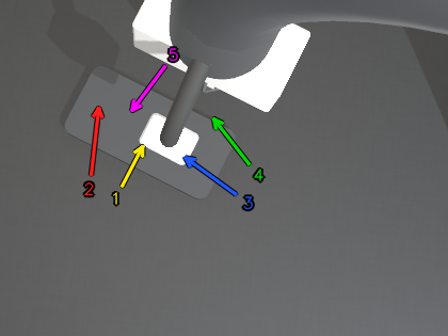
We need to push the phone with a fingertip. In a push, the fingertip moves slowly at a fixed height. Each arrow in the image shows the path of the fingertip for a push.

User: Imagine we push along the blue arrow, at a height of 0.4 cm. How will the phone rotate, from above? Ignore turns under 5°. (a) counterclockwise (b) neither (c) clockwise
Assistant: b
